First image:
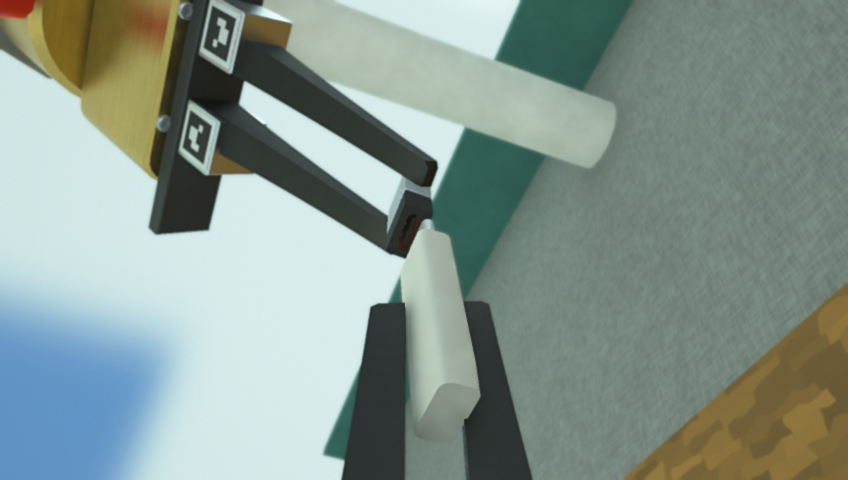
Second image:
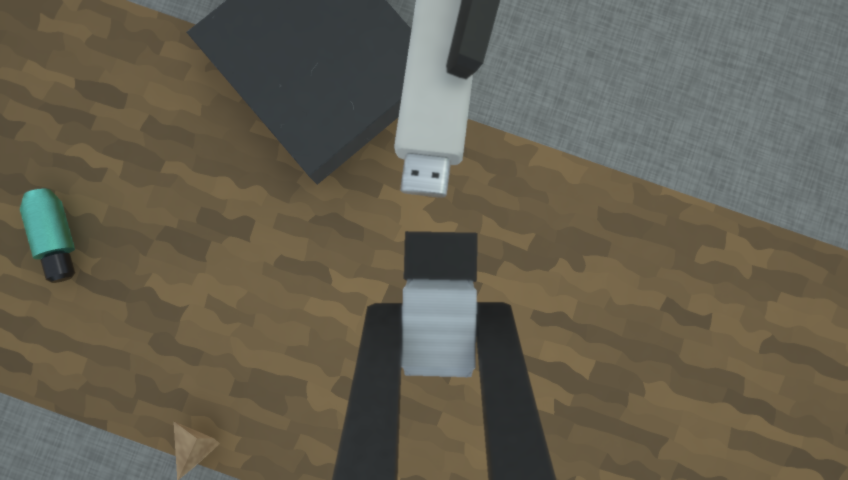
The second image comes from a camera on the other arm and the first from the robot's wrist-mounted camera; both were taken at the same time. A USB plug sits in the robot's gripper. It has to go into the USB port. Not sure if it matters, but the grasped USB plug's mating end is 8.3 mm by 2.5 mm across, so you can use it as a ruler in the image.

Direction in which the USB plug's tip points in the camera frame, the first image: [-0.09, -0.54, 0.84]
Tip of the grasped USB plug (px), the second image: (423, 194)
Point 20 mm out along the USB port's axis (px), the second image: (444, 121)
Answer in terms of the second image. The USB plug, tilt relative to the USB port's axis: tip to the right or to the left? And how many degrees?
Left, 6 deg
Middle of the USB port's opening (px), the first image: (409, 232)
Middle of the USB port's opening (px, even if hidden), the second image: (441, 234)
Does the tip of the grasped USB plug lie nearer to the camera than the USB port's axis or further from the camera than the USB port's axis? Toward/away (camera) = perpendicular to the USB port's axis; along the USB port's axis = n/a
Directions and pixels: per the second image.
Further
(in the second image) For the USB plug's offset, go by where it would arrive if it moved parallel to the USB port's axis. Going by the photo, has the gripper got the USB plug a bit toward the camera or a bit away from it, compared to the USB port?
A bit away from the camera, 1.6 mm.
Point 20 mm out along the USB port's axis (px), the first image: (409, 278)
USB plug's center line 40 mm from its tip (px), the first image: (441, 379)
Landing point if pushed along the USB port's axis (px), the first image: (421, 221)
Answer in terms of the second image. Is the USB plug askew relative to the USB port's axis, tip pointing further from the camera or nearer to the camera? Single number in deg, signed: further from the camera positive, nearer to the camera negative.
-5
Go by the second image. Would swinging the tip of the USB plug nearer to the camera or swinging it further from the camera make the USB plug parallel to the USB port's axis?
Further
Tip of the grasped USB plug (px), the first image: (421, 235)
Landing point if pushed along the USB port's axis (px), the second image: (422, 234)
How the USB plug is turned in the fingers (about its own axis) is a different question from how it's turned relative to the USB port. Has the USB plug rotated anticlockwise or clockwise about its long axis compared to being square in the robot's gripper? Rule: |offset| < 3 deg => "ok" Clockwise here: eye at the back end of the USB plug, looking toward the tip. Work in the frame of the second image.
Clockwise
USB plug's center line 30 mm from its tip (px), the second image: (444, 40)
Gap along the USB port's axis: 7.2 mm
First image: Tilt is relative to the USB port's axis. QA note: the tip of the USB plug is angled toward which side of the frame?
Left
